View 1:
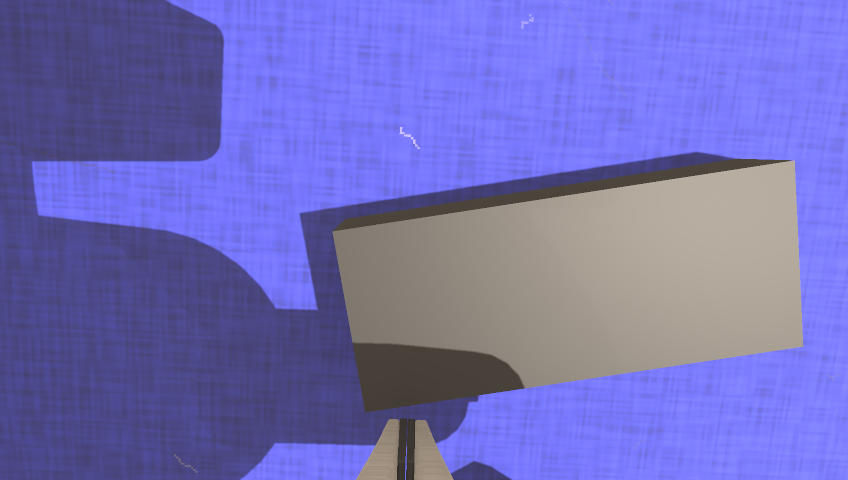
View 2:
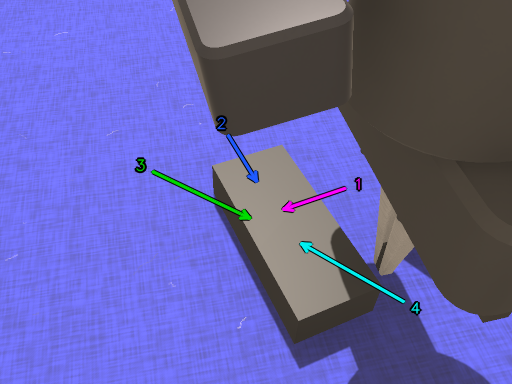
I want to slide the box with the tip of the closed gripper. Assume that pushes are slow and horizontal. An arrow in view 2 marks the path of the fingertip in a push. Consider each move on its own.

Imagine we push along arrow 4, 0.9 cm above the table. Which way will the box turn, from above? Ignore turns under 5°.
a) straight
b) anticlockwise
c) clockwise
c

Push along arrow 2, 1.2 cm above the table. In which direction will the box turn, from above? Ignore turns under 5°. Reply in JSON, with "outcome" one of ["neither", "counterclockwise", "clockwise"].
{"outcome": "neither"}

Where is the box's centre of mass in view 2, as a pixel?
(287, 233)
